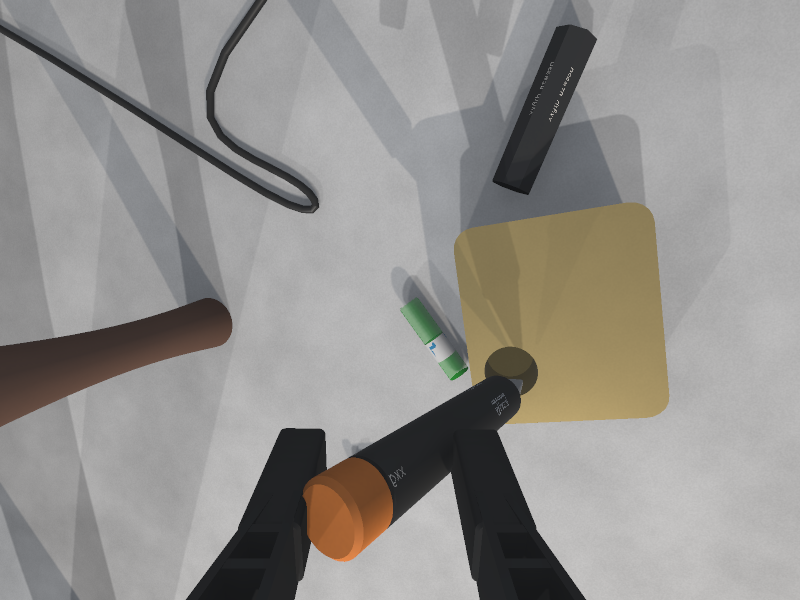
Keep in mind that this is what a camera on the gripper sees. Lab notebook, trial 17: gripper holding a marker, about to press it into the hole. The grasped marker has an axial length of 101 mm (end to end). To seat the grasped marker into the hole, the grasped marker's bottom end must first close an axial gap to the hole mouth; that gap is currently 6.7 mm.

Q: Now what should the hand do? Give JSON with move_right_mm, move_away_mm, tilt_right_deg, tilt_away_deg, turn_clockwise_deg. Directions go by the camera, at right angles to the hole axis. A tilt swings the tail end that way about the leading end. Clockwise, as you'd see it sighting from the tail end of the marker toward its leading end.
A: {"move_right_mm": -3.4, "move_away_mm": -1.7, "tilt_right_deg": 20, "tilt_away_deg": 6, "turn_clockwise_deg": 0}
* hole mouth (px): (510, 371)
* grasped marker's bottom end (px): (521, 381)
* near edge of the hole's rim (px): (508, 346)
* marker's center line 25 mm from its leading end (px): (496, 399)
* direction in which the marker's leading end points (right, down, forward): [0.56, -0.07, 0.83]
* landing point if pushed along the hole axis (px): (520, 375)
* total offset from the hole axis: 3.8 mm
